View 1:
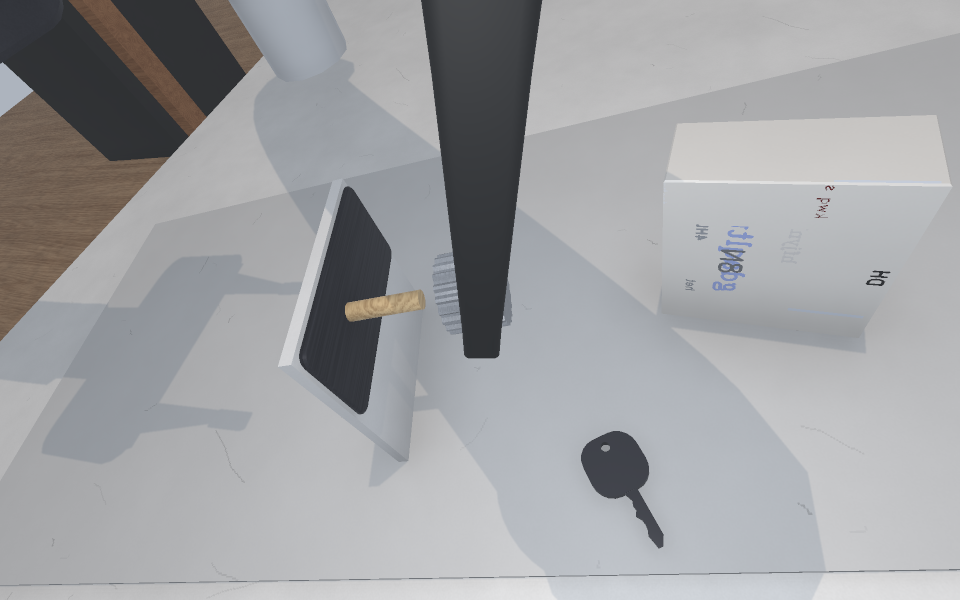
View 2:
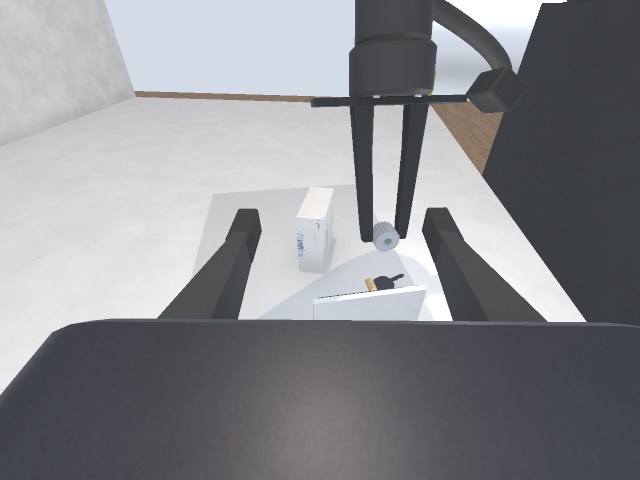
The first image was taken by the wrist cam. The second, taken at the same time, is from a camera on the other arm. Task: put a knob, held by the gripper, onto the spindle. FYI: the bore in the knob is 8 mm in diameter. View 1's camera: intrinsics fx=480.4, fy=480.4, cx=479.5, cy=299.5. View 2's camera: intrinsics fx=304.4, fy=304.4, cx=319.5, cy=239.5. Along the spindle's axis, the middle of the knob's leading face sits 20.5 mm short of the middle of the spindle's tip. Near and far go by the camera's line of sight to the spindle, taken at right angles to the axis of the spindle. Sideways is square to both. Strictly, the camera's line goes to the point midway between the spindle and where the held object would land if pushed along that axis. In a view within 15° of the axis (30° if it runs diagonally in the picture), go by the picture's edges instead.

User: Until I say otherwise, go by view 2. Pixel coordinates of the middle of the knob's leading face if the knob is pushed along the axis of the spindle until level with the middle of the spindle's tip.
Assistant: (395, 255)
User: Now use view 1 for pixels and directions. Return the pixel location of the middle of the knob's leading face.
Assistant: (446, 294)
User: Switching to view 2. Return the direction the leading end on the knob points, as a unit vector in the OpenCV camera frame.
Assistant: [0.18, 0.59, -0.79]
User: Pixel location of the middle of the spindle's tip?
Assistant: (368, 280)
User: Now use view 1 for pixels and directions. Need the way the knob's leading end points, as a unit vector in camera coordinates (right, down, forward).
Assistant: [-0.96, 0.17, 0.22]
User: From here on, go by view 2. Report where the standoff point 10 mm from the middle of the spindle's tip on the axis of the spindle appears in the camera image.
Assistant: (365, 273)
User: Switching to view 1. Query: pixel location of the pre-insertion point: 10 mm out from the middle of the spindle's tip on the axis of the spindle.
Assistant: (446, 295)
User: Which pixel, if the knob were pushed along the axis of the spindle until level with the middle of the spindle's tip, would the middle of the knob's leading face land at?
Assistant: (384, 305)
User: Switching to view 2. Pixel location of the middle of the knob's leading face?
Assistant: (387, 242)
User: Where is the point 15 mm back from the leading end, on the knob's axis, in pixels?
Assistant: (382, 232)
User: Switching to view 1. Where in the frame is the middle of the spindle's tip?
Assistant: (421, 299)
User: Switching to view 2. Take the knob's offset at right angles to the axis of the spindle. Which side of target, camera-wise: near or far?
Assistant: Near.
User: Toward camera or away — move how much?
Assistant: 14 mm away from the camera.
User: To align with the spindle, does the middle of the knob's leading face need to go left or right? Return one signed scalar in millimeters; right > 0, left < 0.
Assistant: -31
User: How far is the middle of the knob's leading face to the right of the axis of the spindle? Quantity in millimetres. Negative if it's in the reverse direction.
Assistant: +31
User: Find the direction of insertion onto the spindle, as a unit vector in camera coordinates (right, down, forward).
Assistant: [0.17, 0.59, -0.79]
